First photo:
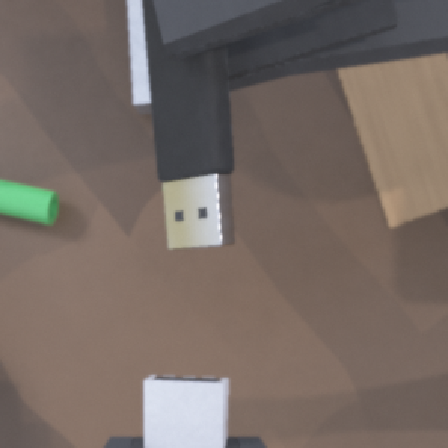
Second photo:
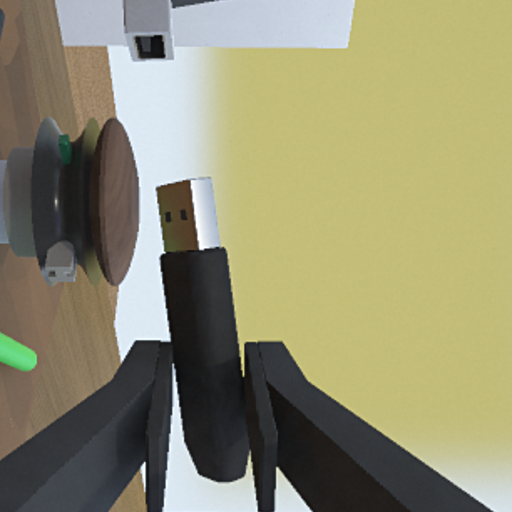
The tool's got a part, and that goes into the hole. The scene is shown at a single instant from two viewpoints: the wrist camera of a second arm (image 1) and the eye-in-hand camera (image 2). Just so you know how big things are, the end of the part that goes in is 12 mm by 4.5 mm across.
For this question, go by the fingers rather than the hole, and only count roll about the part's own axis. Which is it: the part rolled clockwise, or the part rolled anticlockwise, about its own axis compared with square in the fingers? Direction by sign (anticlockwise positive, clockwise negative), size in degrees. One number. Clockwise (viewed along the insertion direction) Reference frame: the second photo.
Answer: -32
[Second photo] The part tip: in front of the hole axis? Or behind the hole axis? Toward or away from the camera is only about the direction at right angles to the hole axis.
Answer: In front
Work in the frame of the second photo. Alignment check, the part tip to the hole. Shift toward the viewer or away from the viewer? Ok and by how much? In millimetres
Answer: 2.8 mm away
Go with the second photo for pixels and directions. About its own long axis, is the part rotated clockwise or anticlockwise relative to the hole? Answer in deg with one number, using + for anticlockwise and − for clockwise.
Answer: -31
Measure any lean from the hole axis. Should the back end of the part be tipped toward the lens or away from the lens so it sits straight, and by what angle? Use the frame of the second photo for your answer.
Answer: Toward the lens, 5°
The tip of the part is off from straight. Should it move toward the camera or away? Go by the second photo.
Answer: away
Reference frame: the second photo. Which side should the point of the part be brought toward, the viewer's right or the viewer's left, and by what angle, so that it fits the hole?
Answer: The viewer's right, 5°
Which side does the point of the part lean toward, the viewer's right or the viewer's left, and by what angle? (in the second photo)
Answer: The viewer's left, 5°
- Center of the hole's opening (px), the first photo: (187, 379)
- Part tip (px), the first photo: (201, 247)
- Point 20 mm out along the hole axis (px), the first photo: (189, 272)
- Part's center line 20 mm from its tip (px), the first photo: (191, 128)
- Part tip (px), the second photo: (182, 181)
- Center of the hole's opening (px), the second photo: (150, 47)
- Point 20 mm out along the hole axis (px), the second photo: (156, 160)
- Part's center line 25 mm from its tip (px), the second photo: (201, 324)
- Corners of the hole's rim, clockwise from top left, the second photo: (134, 35), (162, 34), (165, 57), (139, 58)
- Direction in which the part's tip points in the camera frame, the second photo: [-0.13, -0.99, -0.09]
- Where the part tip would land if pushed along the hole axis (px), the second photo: (175, 41)
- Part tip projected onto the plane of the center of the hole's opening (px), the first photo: (198, 383)
